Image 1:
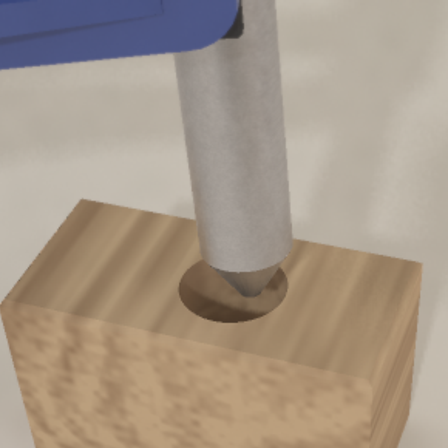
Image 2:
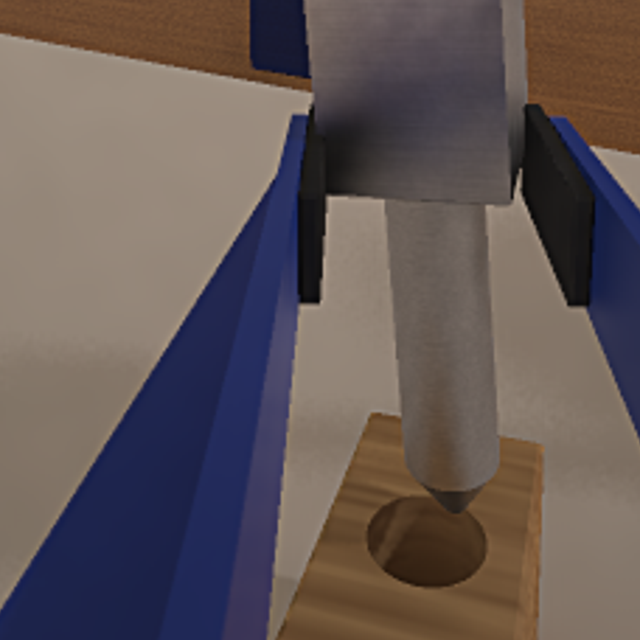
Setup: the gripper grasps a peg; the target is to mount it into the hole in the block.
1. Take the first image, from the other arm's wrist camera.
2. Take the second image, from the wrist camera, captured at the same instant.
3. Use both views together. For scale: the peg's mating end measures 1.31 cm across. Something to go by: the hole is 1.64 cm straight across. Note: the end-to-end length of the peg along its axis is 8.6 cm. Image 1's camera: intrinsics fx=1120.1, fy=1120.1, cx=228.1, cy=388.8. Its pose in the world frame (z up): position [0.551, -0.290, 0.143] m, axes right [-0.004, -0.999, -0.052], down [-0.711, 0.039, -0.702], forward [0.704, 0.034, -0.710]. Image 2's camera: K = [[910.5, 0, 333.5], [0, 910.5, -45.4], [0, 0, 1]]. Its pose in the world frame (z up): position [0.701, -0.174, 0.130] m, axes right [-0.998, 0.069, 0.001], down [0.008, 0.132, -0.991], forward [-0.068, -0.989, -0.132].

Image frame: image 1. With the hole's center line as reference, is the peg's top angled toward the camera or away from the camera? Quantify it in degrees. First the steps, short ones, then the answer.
Tip at (251, 291)
30 mm back along its center line: (231, 100)
If it were straight, that would be at (242, 109)
The difference has a component of 11.0 px away from the camera
At about 4.18 px/mm, that's 11.0 / 4.18 = 2.6 mm
Its top leans asin(2.6 / 30) = 5° that way, so its tip points toward the camera
Final answer: Away, 5°
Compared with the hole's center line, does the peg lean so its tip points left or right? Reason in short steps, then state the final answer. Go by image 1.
Tip at (251, 291)
30 mm back along its center line: (231, 100)
If it were straight, that would be at (242, 109)
The difference has a component of 10.3 px left
At about 7.87 px/mm, that's 10.3 / 7.87 = 1.3 mm
Its top leans asin(1.3 / 30) = 2° that way, so its tip points right
Final answer: Right
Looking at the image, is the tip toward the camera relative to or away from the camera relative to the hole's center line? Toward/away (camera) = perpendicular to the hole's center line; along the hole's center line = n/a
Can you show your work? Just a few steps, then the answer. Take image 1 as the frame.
Image 1: tip at (251, 291), hole at (233, 286)
Image 2: tip at (455, 505), hole at (426, 538)
Let g be the gap along the axis, d the offset away from image 1's camera, and s the offset to the right in image 1
s ≈ 2.6 mm
In image 1 it looks -0.9 mm out along the axis: 0.77 g + 0.64 d - 0.01 s = -0.9
In image 2 it looks 3.9 mm across the axis (right is positive): -0.98 d - 0.2 s = 3.9
Solving: g = 2.6 mm, d = -4.5 mm
Final answer: Toward
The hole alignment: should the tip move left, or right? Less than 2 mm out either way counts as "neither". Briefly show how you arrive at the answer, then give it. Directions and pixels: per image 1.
Tip at (251, 291), hole at (233, 286)
Gap along the axis ≈ 2.6 mm
Pushed straight in, it lands at (251, 304)
Its miss has a component of 17.4 px right
Scale that way ≈ 6.74 px/mm
Offset = 17.4 / 6.74 = 2.6 mm
Final answer: Left
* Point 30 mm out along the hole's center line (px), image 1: (221, 110)
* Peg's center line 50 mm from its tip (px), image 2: (432, 168)
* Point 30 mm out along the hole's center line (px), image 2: (429, 332)
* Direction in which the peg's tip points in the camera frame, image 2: [0.08, 0.98, 0.18]
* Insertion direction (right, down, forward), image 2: [0.00, 0.99, 0.13]
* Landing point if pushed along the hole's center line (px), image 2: (454, 522)
